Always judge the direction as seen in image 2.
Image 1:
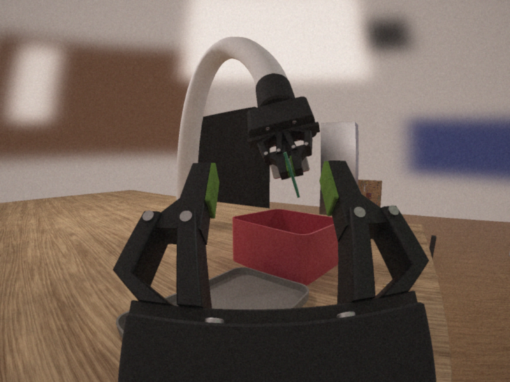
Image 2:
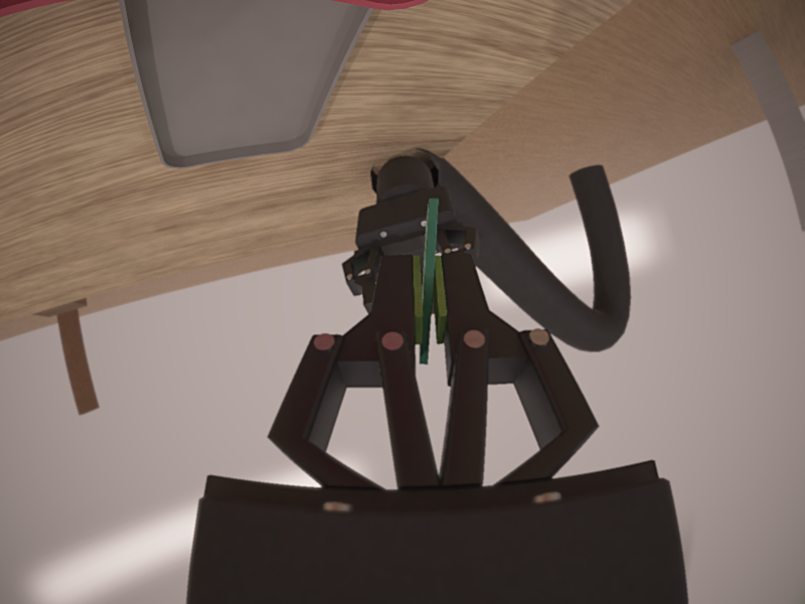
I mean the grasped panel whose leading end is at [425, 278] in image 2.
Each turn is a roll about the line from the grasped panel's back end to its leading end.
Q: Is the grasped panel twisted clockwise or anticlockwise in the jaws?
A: clockwise
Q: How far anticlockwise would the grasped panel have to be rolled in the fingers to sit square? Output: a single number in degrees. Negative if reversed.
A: 4.5
